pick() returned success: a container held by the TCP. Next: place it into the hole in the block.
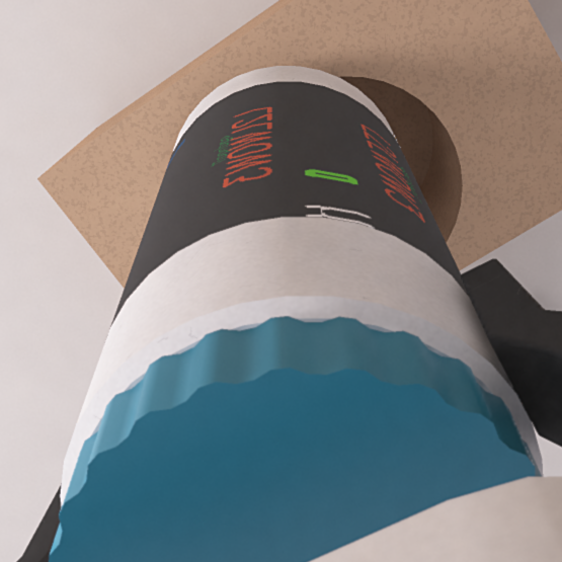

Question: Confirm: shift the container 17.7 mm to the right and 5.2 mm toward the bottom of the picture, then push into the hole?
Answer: Not yet. Tilt the container's tail end 2° to the left and 4° toward the top of the picture, pivoting on its leading end. Then make that move, and guide it straight in.
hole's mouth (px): (347, 192)
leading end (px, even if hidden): (286, 180)
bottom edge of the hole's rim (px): (345, 298)
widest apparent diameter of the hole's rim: 229 px
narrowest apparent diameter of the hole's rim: 220 px
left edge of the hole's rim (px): (233, 192)
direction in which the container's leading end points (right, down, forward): [-0.04, -0.41, 0.91]
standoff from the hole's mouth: 5.6 mm
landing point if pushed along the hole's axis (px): (287, 175)
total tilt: 5°
